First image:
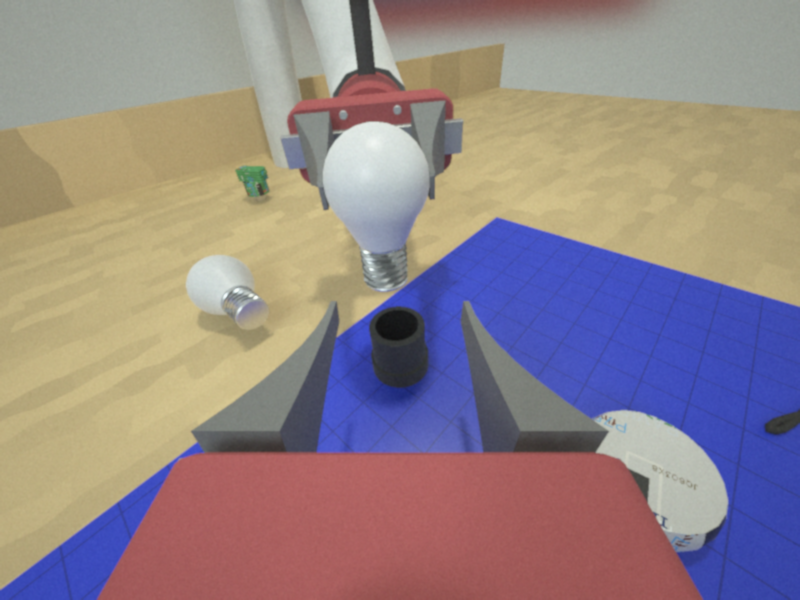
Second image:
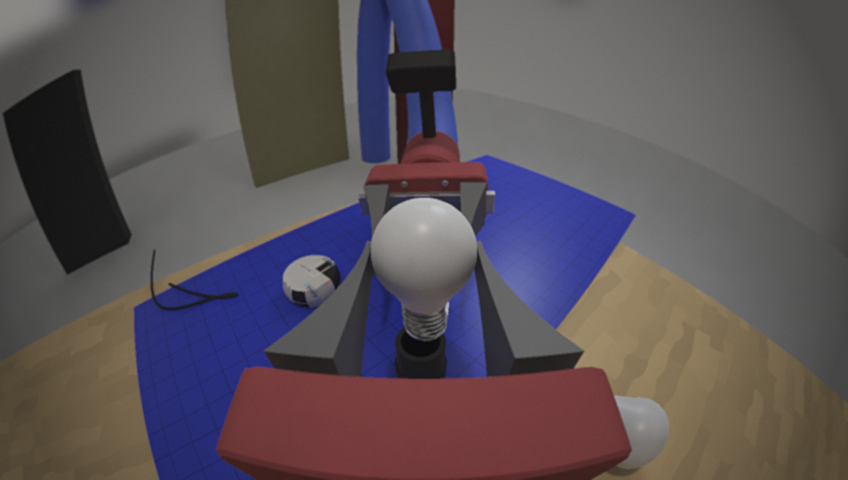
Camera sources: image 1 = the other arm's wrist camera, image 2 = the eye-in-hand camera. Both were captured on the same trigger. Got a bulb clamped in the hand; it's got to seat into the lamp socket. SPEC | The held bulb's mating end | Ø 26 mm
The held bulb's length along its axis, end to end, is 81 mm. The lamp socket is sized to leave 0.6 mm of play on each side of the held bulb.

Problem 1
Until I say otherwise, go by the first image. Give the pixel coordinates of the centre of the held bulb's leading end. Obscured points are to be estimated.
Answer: [386, 279]

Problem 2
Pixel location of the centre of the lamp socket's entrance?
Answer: [396, 324]

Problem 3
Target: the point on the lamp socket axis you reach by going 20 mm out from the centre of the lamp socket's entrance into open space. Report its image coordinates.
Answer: [394, 300]

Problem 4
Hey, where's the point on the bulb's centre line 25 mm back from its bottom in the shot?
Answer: [382, 241]

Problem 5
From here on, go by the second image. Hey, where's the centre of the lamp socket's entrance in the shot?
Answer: [420, 340]

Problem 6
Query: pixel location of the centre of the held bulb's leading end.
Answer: [425, 324]

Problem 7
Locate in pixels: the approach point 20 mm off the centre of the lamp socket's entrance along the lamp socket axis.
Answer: [420, 322]

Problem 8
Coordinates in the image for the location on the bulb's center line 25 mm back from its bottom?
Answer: [424, 296]

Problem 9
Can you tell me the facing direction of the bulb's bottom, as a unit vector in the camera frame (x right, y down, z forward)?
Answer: [0.02, 0.79, 0.61]

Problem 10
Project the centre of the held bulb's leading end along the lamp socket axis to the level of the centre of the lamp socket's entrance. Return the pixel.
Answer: [425, 351]

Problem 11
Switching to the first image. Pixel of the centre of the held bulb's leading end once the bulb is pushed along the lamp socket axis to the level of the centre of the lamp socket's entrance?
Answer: [390, 315]

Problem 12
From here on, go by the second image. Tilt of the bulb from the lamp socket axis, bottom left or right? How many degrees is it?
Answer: 1° right

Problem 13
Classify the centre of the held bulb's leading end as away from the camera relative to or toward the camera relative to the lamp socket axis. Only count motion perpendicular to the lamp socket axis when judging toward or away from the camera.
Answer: toward

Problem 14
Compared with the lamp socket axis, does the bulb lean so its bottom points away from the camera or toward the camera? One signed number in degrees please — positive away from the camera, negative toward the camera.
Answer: +2

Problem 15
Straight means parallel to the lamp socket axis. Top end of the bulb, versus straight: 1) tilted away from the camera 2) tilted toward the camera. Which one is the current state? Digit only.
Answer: 2

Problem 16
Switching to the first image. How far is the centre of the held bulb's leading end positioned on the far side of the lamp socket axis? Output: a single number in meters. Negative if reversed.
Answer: +0.0090
